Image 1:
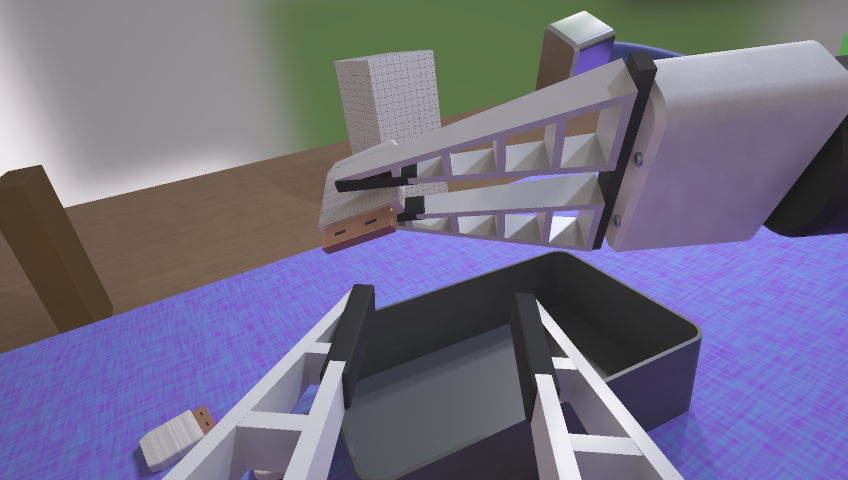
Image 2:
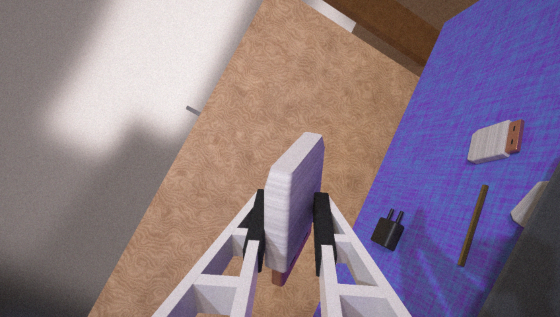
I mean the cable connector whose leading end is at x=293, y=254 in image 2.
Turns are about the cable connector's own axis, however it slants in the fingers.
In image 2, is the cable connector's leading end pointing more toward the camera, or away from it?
away

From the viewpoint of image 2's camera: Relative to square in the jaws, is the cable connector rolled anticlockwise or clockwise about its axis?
clockwise

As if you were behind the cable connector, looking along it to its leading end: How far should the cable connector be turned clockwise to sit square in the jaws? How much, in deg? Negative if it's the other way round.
-20.0
